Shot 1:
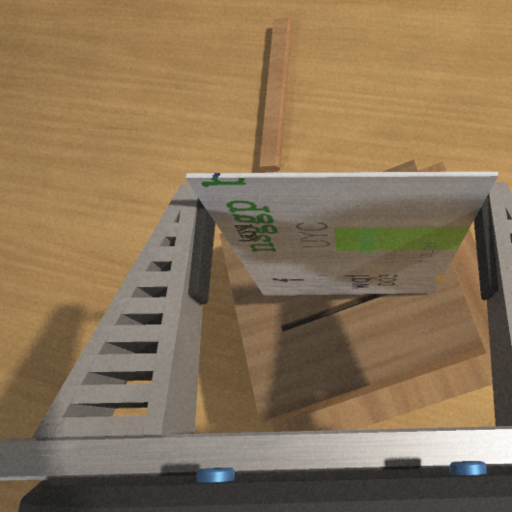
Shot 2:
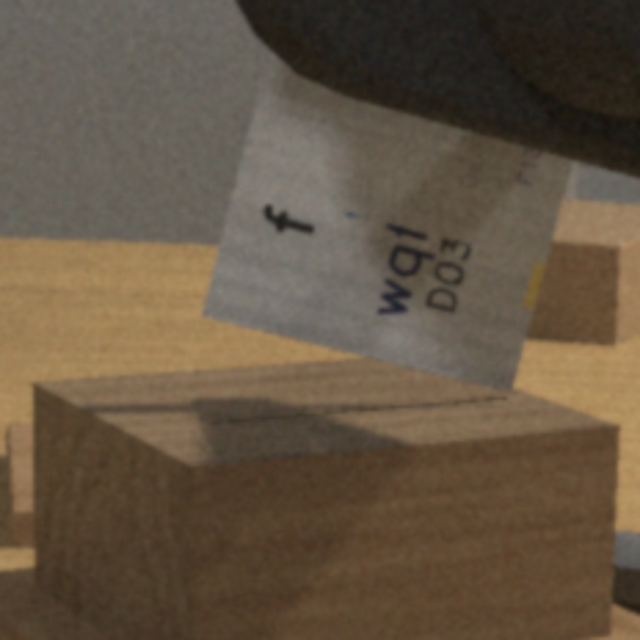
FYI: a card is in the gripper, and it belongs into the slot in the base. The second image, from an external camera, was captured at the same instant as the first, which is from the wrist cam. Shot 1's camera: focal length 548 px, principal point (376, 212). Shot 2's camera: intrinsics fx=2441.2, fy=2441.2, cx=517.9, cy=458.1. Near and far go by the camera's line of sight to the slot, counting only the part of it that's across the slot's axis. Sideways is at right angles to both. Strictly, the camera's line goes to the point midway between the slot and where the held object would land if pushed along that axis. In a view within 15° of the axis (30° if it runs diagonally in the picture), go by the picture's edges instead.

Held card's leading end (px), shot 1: (349, 292)
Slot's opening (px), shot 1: (357, 301)
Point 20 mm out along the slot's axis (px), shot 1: (341, 291)
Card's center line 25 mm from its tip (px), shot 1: (348, 271)
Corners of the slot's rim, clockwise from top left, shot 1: (281, 325), (434, 270), (437, 276), (282, 331)
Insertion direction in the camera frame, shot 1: [0.21, 0.30, 0.93]
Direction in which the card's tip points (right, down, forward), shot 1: [-0.03, 0.37, 0.93]
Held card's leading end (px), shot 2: (359, 355)
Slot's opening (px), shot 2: (362, 410)
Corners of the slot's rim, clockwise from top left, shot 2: (206, 421), (501, 396), (508, 399), (212, 424)
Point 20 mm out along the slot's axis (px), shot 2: (365, 291)
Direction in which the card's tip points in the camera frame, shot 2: [-0.26, 0.96, 0.09]
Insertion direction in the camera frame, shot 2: [-0.04, 0.97, 0.23]
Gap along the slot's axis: 9.0 mm
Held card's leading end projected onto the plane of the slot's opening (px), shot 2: (358, 408)
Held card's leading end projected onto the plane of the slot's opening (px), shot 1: (356, 297)
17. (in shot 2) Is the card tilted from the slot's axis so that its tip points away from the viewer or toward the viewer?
Toward
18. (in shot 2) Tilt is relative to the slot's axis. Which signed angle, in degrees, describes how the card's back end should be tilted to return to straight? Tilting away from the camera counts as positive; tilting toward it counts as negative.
-7°
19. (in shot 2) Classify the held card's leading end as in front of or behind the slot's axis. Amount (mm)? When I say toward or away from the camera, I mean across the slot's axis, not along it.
1.3 mm behind
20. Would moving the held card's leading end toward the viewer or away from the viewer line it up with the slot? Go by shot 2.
Toward
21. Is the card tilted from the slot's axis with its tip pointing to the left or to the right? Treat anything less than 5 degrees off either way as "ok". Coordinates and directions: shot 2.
Left
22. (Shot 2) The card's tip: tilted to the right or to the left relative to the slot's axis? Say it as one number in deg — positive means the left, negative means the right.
+13
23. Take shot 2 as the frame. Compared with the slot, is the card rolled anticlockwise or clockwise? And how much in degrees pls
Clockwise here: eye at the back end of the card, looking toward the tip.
16 degrees clockwise
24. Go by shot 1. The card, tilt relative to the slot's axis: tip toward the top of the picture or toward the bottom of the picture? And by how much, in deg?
11 degrees down
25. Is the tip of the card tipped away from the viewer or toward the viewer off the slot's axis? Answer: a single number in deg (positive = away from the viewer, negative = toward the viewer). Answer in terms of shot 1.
+10
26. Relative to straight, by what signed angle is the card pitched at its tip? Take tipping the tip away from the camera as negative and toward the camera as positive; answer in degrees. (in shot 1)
-10°
